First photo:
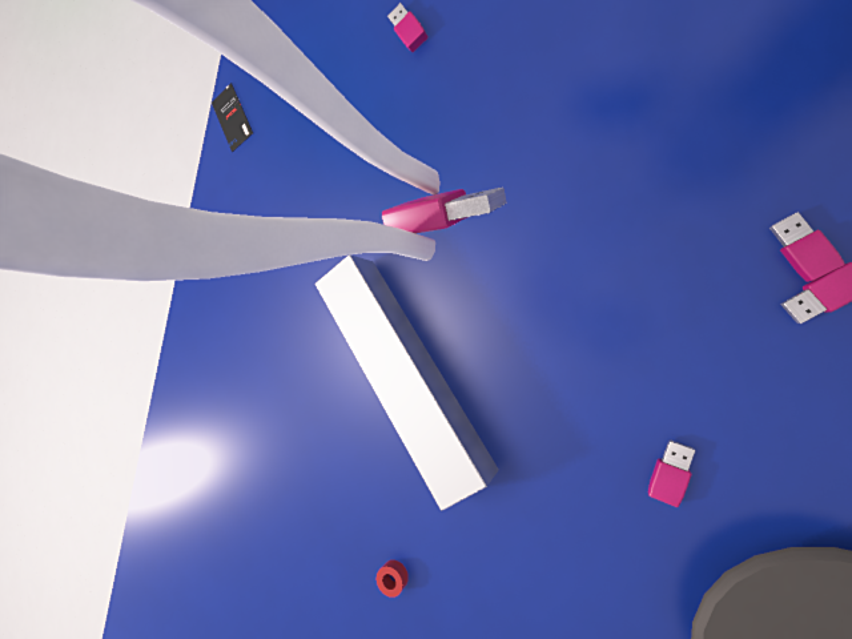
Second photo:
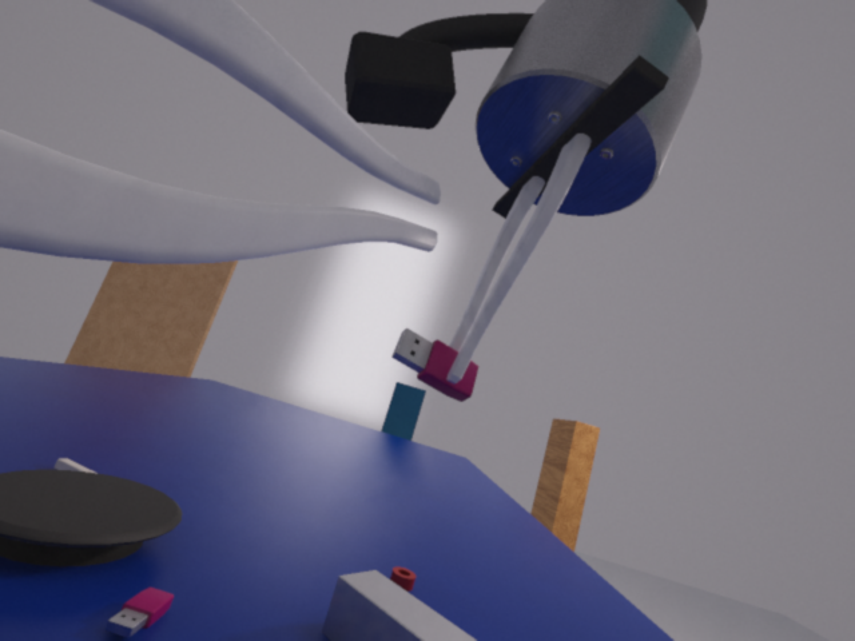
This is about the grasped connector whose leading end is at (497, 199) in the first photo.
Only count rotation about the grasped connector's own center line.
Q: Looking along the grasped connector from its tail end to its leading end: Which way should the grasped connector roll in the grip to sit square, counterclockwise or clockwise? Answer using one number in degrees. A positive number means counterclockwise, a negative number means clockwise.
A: 25
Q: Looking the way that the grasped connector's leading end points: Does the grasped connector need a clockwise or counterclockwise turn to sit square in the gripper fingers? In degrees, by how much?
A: counterclockwise, 25°
